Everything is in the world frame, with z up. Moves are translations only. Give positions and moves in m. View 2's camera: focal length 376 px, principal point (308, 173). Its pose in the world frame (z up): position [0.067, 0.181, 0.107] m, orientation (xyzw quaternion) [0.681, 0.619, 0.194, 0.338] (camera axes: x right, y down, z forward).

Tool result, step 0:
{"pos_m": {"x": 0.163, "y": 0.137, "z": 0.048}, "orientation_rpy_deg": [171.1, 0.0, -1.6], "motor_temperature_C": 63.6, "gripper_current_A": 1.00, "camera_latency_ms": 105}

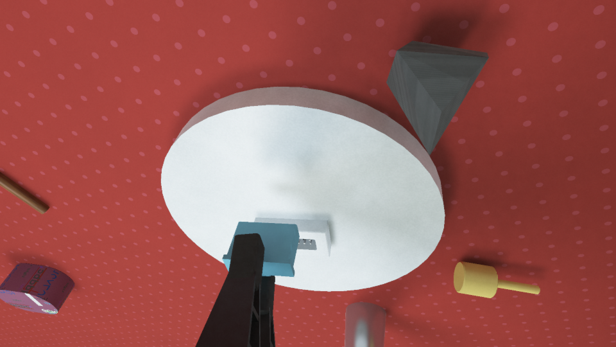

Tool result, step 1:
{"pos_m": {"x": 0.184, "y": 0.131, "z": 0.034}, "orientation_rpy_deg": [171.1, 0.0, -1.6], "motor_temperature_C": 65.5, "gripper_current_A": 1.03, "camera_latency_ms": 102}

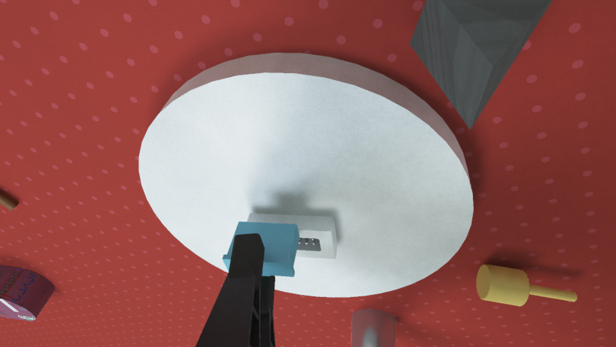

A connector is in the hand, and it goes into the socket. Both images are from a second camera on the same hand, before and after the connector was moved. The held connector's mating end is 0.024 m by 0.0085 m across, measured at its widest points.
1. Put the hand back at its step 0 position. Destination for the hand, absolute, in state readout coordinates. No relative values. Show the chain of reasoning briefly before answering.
Now at {"x": 0.184, "y": 0.131, "z": 0.034}
Move by {"x": -0.021, "y": 0.006, "z": 0.014}
x: 0.184 - 0.021 = 0.163
y: 0.131 + 0.006 = 0.137
z: 0.034 + 0.014 = 0.048
=> {"x": 0.163, "y": 0.137, "z": 0.048}
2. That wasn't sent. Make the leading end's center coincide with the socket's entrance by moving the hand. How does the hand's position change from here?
{"x": 0.011, "y": 0.007, "z": -0.001}
